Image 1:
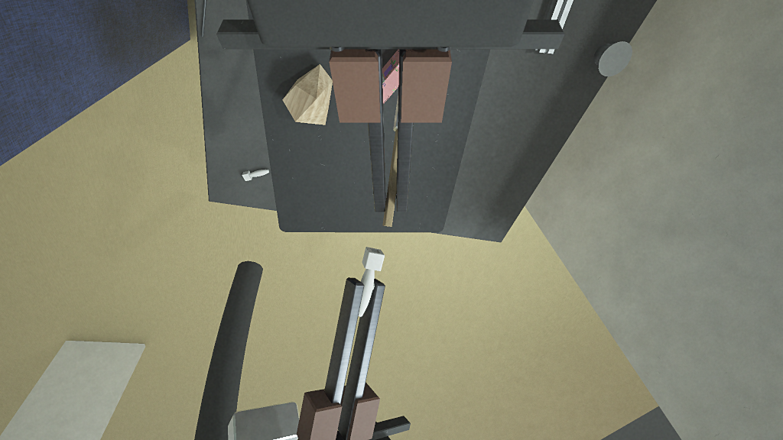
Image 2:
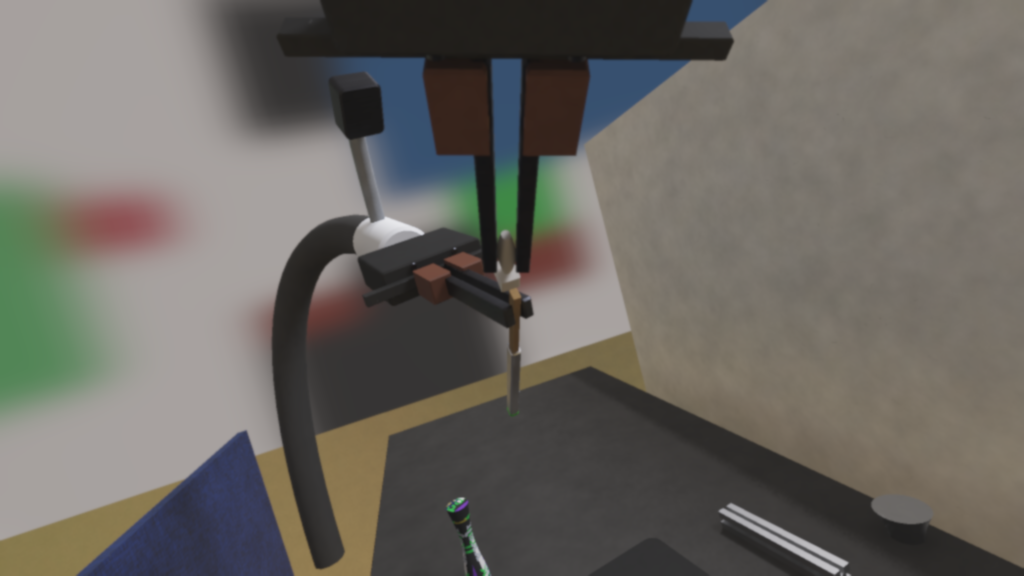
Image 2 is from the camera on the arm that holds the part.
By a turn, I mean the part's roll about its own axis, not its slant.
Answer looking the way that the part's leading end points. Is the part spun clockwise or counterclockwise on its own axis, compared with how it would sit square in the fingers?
Counterclockwise
